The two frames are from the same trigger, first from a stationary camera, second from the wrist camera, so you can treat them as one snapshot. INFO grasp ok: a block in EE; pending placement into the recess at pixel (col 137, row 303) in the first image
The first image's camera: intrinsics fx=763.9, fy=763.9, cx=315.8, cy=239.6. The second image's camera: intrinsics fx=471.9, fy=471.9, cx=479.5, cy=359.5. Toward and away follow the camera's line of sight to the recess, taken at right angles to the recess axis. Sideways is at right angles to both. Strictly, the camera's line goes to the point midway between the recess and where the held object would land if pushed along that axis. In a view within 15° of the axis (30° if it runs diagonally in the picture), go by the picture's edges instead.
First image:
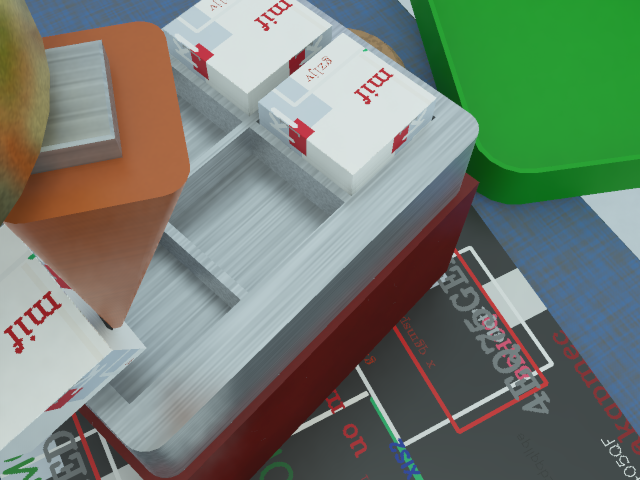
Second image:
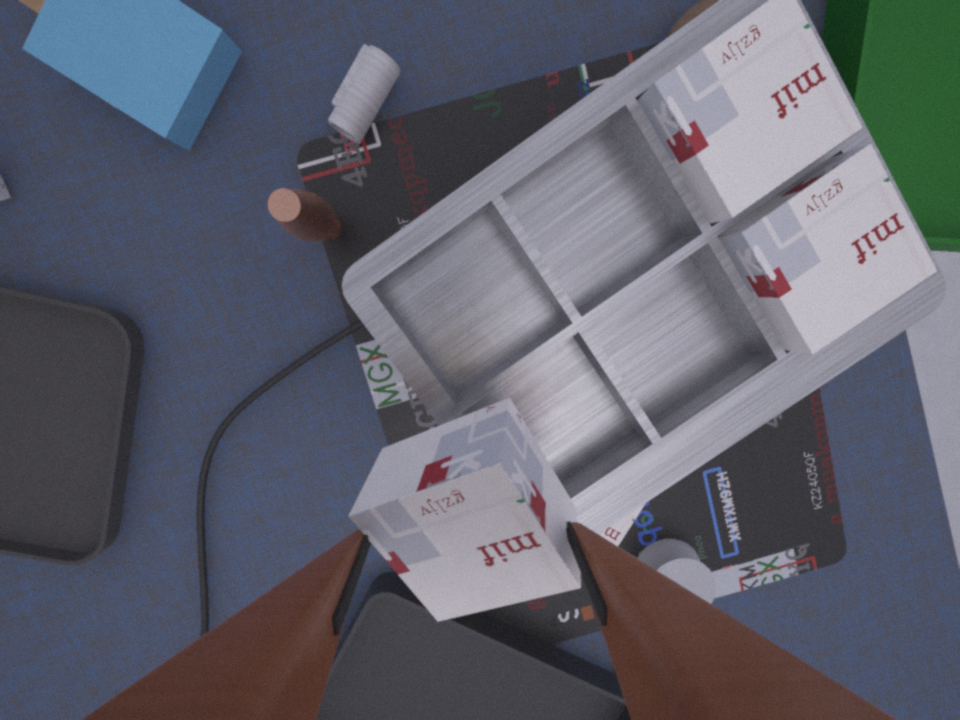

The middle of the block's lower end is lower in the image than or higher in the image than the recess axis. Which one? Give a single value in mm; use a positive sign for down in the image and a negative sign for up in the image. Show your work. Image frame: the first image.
Leading end at (42, 341), recess at (137, 303)
Gap along the axis ≈ 10.8 mm
Pushed straight in, it lands at (54, 355)
Its miss has a component of 53.0 px down in the image
Scale that way ≈ 3.25 px/mm
Offset = 53.0 / 3.25 = 16.3 mm
Answer: 16.3
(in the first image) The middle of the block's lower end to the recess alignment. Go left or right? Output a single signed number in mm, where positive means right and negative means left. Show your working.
Leading end at (42, 341), recess at (137, 303)
Gap along the axis ≈ 10.8 mm
Pushed straight in, it lands at (54, 355)
Its miss has a component of 75.9 px left
Scale that way ≈ 3.45 px/mm
Offset = 75.9 / 3.45 = 22.0 mm
Answer: 22.0
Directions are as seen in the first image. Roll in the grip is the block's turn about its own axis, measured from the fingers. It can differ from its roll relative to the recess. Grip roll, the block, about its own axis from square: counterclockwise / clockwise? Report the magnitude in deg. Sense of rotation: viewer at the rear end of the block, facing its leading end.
counterclockwise, 29°
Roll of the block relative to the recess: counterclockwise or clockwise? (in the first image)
clockwise
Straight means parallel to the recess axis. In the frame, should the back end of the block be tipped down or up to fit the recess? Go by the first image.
up
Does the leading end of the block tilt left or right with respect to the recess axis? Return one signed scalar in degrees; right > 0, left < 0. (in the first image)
6
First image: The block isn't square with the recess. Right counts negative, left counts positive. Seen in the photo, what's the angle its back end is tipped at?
6°
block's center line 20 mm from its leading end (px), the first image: (6, 342)
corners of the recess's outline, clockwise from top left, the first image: (33, 306), (144, 213), (240, 299), (129, 404)
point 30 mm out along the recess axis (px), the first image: (115, 256)
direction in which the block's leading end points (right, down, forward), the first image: [0.09, 0.12, 0.99]
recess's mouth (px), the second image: (558, 428)
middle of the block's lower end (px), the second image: (479, 478)
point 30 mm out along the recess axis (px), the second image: (583, 463)
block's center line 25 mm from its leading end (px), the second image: (465, 548)
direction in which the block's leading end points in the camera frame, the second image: [0.13, -0.46, 0.88]
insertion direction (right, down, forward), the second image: [-0.04, -0.14, 0.99]
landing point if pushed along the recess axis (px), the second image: (478, 464)
